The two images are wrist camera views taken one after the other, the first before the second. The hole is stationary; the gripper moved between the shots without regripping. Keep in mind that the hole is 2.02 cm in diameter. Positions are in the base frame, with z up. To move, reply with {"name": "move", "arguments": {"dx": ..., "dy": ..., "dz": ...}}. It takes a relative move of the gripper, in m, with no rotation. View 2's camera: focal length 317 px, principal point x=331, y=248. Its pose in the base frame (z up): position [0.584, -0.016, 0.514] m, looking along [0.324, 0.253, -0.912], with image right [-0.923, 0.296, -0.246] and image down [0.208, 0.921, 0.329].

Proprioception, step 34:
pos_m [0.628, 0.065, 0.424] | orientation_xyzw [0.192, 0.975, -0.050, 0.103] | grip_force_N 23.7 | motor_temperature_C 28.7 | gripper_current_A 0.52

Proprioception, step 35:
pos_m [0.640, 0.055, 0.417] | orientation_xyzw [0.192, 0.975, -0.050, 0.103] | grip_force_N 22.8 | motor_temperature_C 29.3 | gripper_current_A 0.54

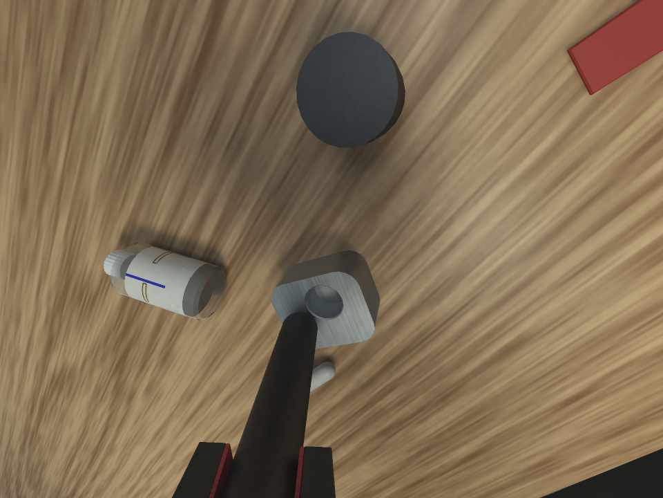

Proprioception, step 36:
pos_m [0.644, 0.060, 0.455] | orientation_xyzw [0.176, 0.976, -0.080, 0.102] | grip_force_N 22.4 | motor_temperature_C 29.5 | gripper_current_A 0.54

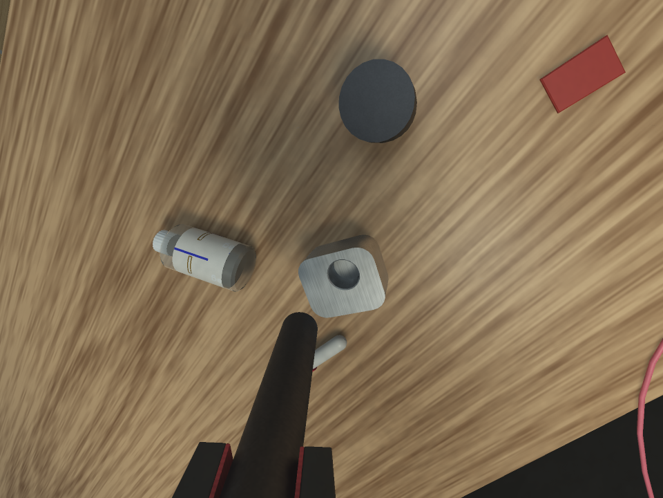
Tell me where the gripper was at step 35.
[0.640, 0.055, 0.417]
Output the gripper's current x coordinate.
0.644 m
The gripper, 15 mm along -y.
{"name": "move", "arguments": {"dx": 0.000, "dy": -0.015, "dz": 0.000}}
